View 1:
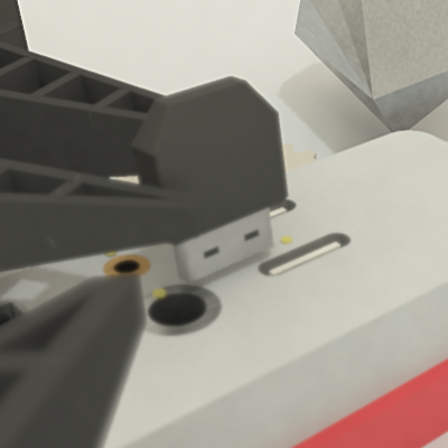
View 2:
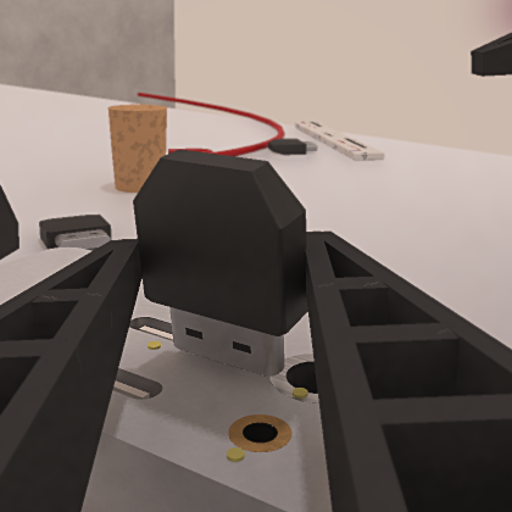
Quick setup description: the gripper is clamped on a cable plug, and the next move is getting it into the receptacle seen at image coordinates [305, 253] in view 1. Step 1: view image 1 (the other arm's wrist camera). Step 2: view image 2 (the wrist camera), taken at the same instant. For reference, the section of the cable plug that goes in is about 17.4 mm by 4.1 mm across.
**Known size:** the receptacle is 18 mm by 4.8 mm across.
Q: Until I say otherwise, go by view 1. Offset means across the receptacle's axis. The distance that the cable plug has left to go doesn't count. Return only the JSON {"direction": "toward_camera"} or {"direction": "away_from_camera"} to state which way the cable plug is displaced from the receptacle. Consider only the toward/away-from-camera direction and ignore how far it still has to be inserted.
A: {"direction": "toward_camera"}
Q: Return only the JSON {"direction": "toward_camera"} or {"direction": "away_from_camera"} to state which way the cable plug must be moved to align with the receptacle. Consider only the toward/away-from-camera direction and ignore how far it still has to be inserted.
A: {"direction": "away_from_camera"}
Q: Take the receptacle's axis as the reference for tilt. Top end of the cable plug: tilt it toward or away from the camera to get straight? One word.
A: toward
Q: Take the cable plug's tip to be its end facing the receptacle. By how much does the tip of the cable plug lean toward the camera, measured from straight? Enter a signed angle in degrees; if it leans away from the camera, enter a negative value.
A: 6°
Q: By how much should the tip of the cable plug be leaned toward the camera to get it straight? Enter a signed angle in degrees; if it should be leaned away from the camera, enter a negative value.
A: -6°
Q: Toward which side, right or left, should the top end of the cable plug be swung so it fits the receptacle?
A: right
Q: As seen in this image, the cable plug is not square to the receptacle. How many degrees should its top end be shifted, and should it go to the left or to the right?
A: 4 degrees, to the right
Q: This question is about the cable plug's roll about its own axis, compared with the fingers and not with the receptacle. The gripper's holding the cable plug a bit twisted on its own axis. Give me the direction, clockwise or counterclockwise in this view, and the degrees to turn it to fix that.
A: Counterclockwise, 30°
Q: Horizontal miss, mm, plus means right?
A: -12.6 mm
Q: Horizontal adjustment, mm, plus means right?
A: 12.6 mm
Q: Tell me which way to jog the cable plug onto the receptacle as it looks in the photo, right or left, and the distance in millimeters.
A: Right, 12.6 millimeters
